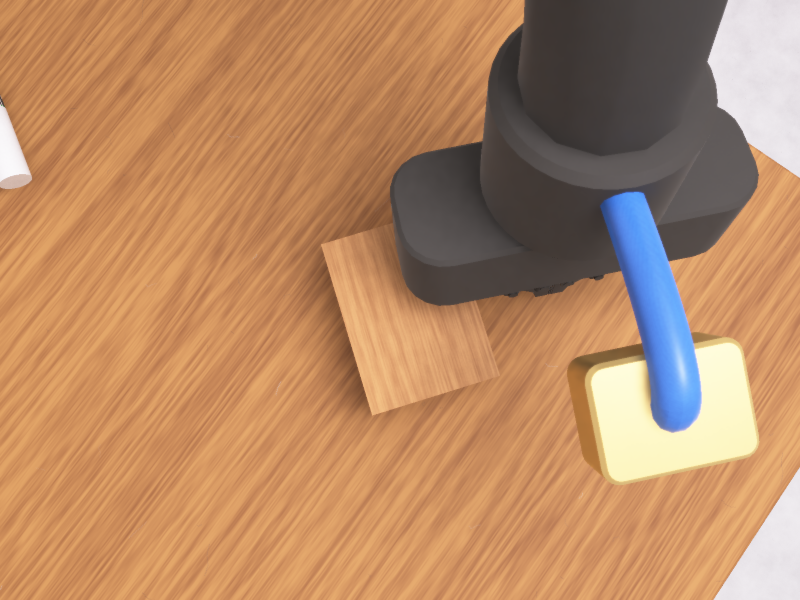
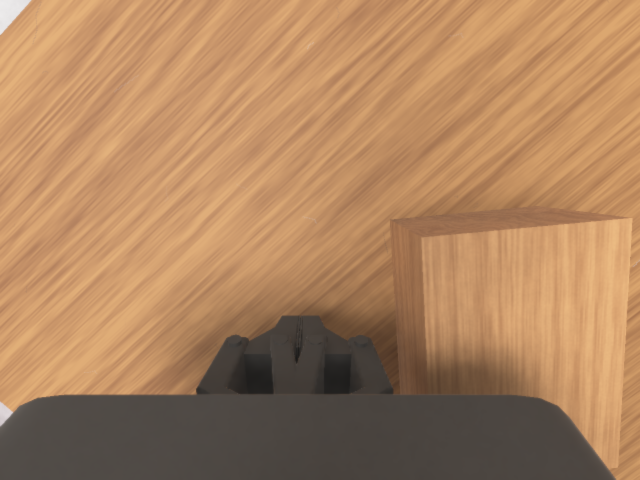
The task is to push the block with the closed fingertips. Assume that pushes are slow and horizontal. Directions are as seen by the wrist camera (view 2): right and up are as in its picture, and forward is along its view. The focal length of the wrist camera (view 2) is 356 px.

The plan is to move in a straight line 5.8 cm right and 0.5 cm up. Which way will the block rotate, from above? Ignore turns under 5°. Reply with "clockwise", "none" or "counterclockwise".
none

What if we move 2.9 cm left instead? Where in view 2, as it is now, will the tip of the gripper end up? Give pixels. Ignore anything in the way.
[225, 339]

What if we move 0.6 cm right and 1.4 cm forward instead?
[317, 330]
